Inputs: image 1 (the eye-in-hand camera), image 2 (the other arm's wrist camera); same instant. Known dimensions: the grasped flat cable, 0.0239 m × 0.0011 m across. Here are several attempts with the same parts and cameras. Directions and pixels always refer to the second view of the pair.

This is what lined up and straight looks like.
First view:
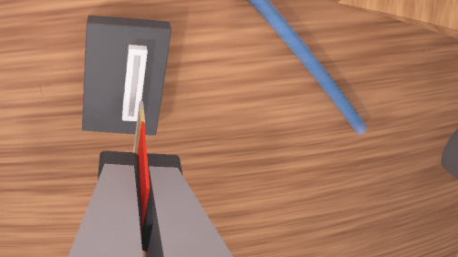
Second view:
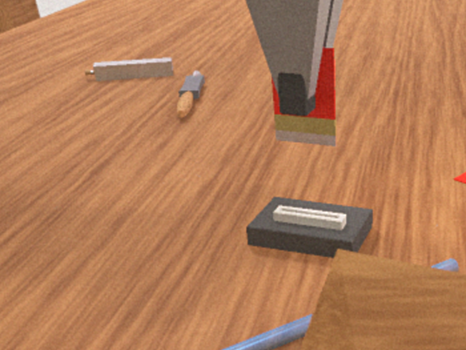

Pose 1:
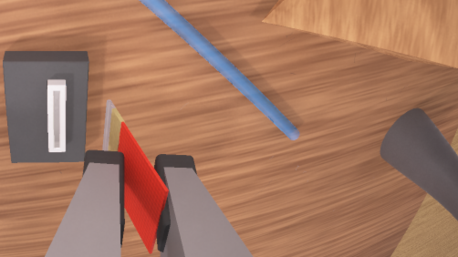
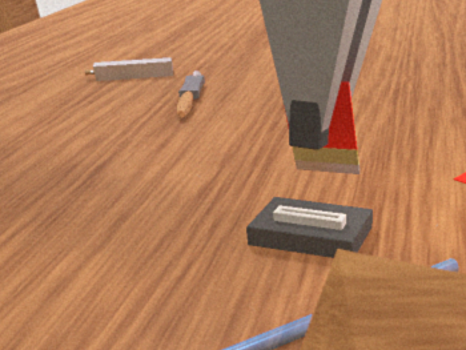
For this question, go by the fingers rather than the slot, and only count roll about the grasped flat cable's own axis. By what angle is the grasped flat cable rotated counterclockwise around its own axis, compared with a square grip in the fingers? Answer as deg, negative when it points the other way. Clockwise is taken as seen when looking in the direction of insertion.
-1
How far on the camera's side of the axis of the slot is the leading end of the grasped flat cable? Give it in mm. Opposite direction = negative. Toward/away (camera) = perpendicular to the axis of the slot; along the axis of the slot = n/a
17.2
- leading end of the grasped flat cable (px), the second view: (328, 171)
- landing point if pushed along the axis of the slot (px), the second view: (329, 232)

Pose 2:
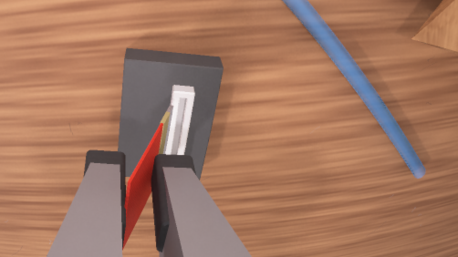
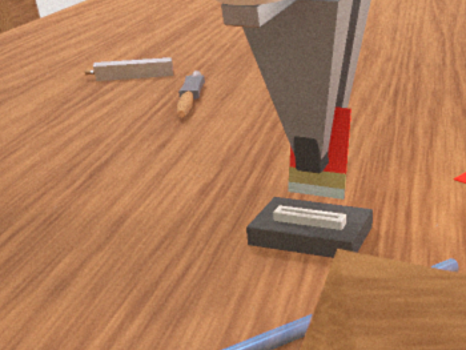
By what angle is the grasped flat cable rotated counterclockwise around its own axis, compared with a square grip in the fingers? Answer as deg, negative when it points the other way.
0
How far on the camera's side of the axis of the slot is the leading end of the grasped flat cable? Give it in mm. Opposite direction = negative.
-3.1
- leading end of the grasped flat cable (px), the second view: (315, 195)
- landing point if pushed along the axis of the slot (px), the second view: (316, 209)

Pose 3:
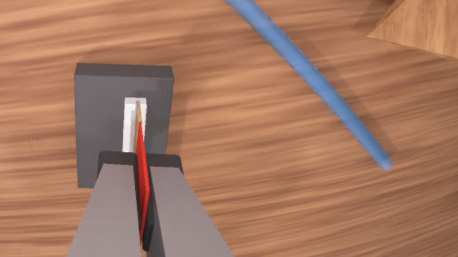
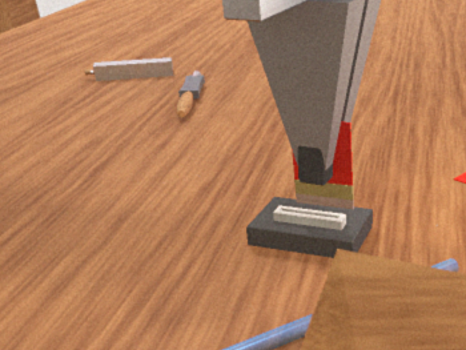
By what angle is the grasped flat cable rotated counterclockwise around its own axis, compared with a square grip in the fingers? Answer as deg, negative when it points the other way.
1
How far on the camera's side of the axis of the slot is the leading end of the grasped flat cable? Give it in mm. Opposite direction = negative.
2.3
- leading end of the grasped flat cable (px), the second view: (324, 205)
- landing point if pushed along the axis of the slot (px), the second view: (325, 214)
